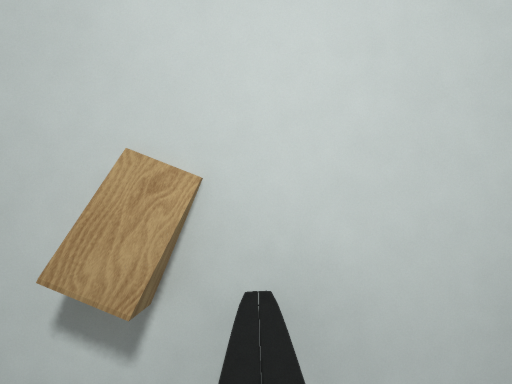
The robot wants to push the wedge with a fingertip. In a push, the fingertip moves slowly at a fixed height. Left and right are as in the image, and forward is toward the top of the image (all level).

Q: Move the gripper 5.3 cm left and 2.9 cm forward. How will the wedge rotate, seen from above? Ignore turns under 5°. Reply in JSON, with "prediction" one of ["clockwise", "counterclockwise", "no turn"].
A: {"prediction": "counterclockwise"}
